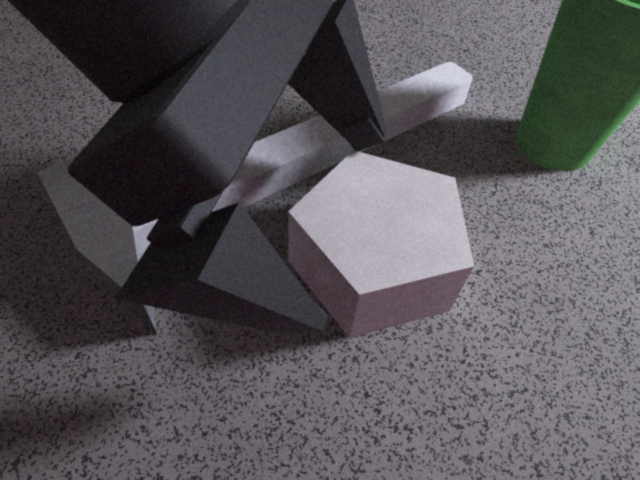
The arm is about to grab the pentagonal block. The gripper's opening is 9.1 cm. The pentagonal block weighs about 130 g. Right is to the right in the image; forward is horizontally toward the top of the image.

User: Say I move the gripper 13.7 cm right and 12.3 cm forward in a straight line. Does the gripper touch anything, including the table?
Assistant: Yes
